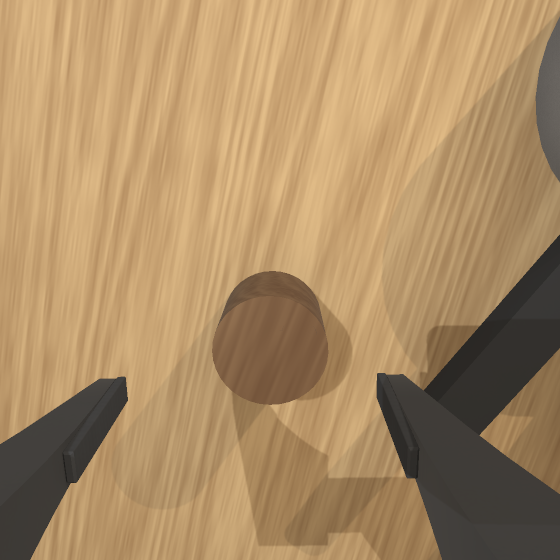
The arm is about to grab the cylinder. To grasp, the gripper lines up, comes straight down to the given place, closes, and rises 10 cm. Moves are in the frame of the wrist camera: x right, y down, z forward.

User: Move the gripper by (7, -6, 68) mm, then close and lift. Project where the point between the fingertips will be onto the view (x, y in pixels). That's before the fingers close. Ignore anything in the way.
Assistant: (278, 336)

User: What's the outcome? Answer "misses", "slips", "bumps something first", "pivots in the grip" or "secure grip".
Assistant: secure grip
